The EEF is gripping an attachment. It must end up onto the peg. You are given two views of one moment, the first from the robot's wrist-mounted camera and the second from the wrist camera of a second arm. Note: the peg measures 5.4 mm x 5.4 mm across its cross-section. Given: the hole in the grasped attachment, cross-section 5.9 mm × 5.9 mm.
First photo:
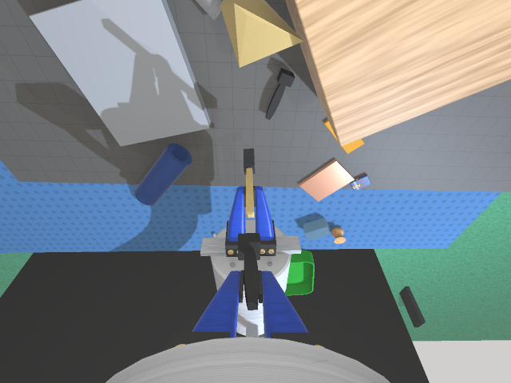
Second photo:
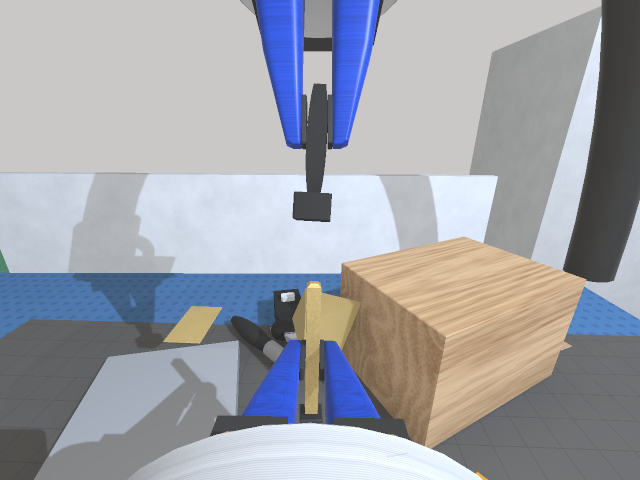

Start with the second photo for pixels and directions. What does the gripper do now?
Tilt the attachment's tail end 2° to the left and 13° nearer to the camera, pivoting on its leading end. Twist it 6° anticlockwise, as seen from its tail end. Move the attachment 1.2 mm to the right. Then slide it straight on.

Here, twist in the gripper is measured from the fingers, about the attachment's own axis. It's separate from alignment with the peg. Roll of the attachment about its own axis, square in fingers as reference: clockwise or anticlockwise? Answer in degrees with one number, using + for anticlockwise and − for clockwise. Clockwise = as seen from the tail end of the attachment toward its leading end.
-1

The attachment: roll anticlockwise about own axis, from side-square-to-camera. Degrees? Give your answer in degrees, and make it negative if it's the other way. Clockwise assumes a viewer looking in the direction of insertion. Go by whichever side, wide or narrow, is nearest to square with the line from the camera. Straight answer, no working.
-3
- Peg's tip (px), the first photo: [250, 216]
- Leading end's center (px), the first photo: [248, 241]
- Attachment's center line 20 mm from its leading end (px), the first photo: [250, 263]
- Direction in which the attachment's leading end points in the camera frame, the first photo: [-0.06, -0.43, 0.90]
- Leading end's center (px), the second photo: [312, 220]
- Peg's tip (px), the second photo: [313, 282]
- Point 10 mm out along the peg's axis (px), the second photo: [314, 257]
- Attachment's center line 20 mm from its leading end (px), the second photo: [315, 165]
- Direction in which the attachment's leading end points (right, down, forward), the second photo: [-0.06, 1.00, 0.04]
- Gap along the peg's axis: 23.9 mm
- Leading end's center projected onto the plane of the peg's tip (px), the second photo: [310, 281]
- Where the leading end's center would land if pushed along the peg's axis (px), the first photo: [248, 215]

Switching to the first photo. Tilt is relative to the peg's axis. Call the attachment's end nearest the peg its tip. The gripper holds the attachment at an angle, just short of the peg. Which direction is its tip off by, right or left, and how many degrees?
Left, 2 degrees
